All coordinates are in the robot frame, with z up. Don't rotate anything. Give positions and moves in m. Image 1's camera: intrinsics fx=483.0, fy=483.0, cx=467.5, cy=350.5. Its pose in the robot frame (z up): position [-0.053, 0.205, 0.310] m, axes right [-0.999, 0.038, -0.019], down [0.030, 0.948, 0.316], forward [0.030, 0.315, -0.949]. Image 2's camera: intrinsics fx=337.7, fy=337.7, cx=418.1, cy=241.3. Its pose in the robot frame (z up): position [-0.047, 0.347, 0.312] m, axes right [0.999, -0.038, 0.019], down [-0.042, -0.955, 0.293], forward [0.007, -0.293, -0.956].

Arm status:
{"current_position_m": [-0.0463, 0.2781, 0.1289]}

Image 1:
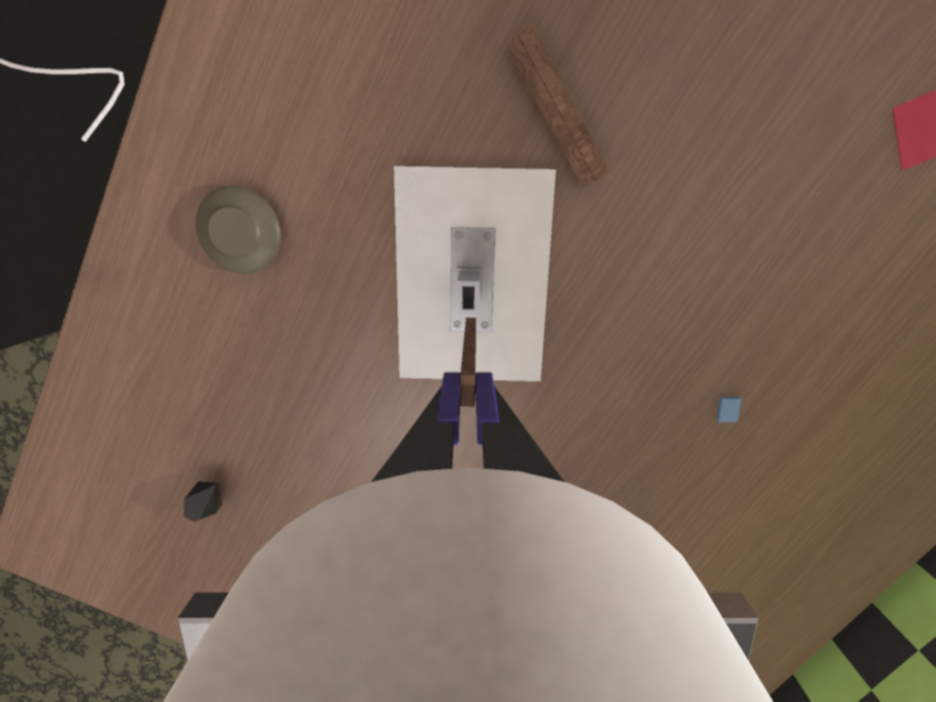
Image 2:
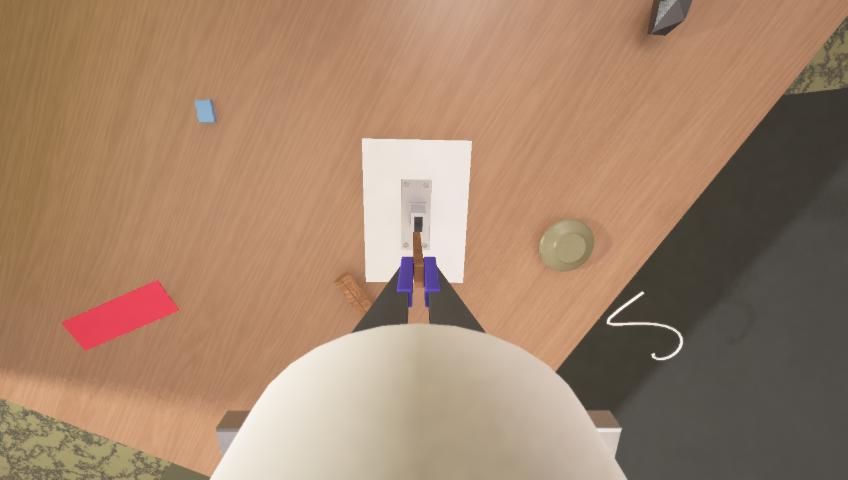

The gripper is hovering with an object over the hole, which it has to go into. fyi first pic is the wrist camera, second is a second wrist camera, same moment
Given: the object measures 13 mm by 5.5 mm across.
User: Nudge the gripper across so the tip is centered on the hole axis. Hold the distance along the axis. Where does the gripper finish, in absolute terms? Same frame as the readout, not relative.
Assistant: [-0.0438, 0.2749, 0.1289]
